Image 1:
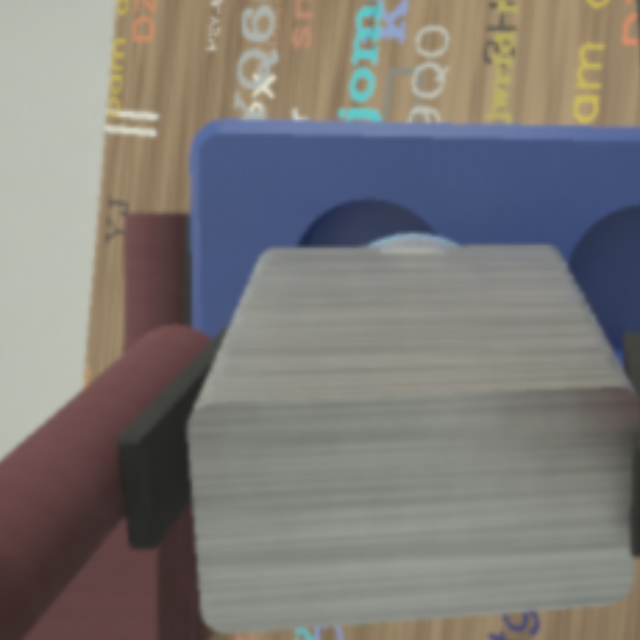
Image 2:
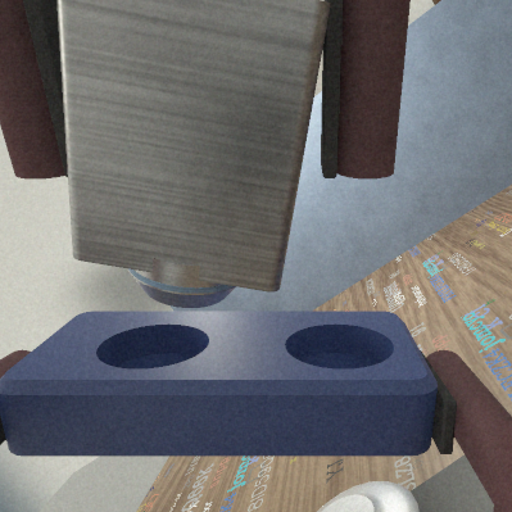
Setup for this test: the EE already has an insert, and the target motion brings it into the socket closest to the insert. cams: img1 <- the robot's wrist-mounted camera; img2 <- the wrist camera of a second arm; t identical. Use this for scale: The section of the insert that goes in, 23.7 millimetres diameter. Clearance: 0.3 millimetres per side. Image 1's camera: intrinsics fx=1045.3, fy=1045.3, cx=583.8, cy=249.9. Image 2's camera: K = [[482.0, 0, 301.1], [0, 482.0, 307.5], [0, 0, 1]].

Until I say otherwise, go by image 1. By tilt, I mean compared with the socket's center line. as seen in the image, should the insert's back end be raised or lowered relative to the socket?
it should be raised.

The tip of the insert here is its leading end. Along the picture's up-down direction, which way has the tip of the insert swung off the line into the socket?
Upward

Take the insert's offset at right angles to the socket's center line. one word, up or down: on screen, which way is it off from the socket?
down

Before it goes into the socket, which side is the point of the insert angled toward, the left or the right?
It's angled toward the left.

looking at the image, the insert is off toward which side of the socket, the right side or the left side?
the right side

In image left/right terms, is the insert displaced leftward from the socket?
No
